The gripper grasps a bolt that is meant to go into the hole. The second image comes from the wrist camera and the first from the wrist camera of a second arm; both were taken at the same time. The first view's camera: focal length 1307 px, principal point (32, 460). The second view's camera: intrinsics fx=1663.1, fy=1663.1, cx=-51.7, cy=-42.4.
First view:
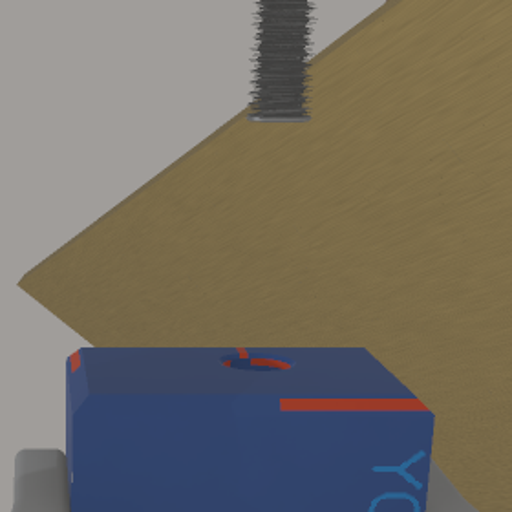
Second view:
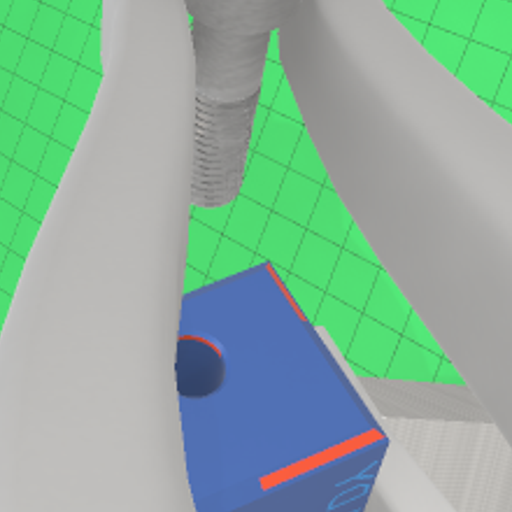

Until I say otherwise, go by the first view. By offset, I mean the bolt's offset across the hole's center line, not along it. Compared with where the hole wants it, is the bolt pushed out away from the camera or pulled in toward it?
Pushed out
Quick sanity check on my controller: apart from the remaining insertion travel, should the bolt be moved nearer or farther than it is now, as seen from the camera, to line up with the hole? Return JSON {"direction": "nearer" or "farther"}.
{"direction": "nearer"}
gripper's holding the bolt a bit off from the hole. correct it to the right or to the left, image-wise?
to the left
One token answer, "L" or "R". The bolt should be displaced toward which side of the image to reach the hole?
L
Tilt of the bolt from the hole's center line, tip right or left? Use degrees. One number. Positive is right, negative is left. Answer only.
0
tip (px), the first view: (278, 120)
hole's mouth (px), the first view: (256, 361)
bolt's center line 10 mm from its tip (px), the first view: (283, 33)
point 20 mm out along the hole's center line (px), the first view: (265, 195)
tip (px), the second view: (205, 180)
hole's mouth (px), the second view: (191, 363)
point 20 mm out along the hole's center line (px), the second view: (208, 270)
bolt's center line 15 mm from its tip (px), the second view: (220, 94)
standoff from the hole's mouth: 28.2 mm
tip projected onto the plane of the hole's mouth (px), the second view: (182, 317)
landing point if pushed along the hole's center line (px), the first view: (265, 350)
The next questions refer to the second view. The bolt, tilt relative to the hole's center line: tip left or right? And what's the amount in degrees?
0°
